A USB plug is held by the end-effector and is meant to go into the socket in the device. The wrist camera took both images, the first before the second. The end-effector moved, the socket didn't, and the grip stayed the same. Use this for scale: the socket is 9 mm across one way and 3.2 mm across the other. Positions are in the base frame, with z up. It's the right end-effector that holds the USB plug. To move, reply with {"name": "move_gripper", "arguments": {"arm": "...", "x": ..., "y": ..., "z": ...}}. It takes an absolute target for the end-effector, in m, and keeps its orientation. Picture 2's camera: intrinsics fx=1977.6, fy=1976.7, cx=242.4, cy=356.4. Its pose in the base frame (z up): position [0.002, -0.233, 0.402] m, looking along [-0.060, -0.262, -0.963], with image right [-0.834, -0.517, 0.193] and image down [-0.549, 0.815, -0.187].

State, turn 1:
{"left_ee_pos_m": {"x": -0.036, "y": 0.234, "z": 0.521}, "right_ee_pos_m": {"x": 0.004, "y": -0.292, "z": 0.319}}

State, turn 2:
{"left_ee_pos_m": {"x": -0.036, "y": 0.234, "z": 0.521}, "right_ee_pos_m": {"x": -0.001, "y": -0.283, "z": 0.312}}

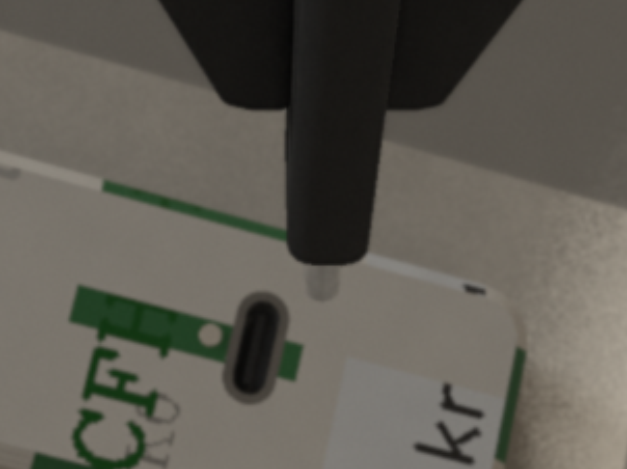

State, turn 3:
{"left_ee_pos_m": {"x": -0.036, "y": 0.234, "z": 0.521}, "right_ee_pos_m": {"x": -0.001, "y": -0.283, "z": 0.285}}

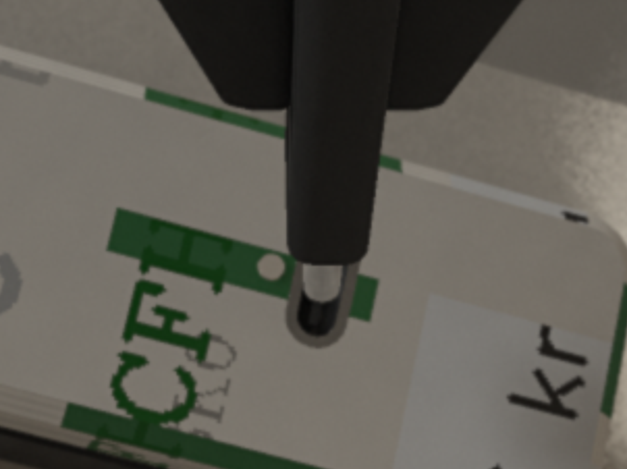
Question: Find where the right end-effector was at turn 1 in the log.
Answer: {"x": 0.004, "y": -0.292, "z": 0.319}

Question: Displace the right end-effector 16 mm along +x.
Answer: {"name": "move_gripper", "arguments": {"arm": "right", "x": 0.015, "y": -0.283, "z": 0.285}}
